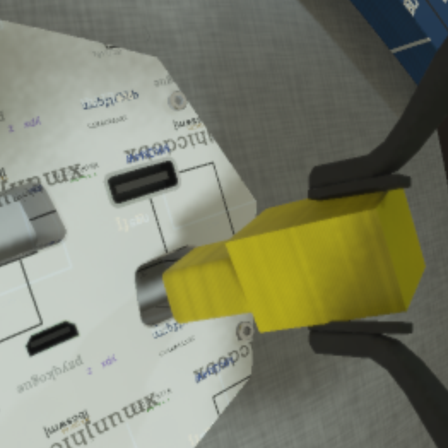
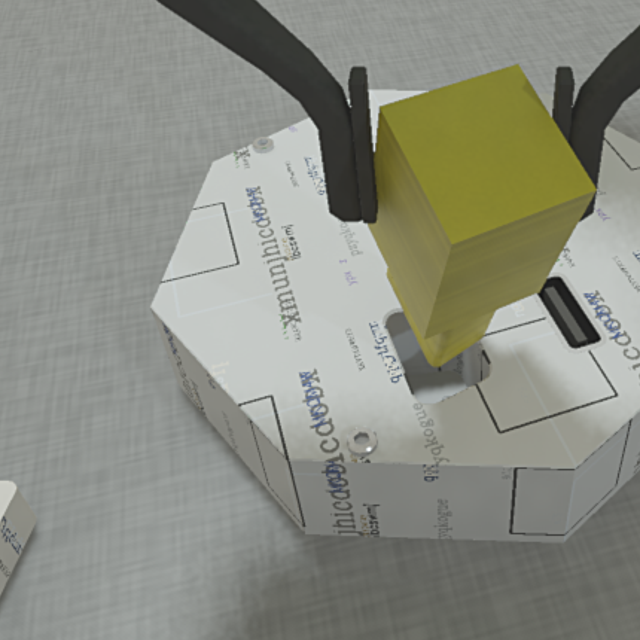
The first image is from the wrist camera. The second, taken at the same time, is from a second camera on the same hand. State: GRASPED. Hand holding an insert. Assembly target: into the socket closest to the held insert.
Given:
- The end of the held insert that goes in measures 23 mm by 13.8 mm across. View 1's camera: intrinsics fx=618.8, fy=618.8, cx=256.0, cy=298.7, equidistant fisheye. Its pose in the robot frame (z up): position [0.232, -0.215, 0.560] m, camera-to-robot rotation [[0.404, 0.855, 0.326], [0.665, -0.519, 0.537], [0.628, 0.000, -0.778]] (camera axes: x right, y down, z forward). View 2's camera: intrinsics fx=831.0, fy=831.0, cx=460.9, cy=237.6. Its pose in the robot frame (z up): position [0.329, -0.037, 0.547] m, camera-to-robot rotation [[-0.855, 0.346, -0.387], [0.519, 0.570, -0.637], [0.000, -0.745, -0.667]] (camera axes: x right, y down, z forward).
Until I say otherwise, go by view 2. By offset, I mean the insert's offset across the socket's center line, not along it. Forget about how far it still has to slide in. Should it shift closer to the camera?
Yes

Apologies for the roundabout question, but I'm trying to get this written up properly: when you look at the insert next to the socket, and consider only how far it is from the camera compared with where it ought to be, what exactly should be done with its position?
Move it closer to the camera

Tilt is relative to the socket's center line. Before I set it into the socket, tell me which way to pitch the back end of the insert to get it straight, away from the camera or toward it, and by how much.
Away from the camera by 20.7°

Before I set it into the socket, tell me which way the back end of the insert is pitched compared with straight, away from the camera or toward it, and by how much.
Toward the camera by 20.7°

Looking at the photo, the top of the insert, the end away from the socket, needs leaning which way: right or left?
left

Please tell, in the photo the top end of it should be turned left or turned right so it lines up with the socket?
left

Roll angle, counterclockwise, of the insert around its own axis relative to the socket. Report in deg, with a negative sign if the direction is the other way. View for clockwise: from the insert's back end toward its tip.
7.5

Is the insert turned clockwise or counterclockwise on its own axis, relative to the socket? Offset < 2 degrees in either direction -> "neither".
counterclockwise
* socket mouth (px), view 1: [175, 284]
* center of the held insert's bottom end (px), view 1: [188, 283]
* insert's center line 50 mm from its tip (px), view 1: [367, 247]
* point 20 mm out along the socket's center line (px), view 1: [217, 282]
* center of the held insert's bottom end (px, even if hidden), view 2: [437, 308]
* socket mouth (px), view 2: [437, 347]
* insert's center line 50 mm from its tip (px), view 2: [477, 179]
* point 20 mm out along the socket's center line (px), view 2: [435, 278]
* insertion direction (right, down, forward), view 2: [0.00, 0.75, 0.67]
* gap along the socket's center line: 9.6 mm
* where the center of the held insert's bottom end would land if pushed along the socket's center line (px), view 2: [438, 339]
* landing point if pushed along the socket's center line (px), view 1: [169, 283]

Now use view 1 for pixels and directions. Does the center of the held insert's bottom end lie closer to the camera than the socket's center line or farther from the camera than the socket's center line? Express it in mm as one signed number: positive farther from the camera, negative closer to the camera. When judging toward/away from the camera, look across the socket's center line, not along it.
-1.9

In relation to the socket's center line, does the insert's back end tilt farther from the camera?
yes

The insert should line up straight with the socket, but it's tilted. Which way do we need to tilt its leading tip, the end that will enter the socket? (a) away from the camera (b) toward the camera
a
